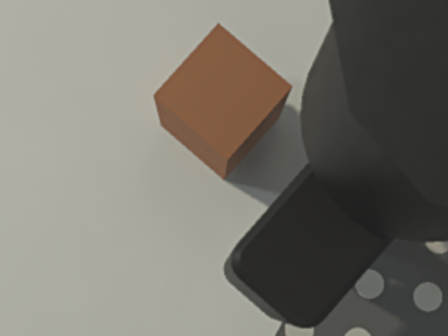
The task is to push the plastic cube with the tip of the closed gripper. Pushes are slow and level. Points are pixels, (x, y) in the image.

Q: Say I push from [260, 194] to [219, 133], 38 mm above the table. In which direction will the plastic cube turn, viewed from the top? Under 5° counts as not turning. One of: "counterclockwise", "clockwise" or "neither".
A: clockwise
